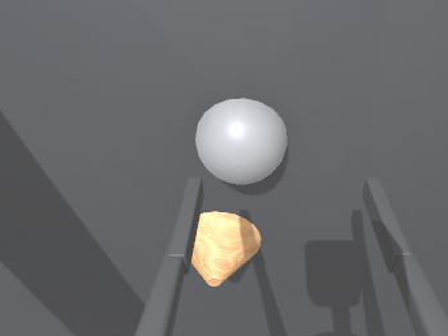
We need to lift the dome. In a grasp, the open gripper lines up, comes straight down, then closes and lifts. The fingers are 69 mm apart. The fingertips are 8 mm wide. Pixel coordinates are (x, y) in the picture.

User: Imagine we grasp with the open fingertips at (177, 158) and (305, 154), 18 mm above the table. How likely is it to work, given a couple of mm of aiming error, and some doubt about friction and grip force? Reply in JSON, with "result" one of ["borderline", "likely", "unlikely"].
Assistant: {"result": "borderline"}
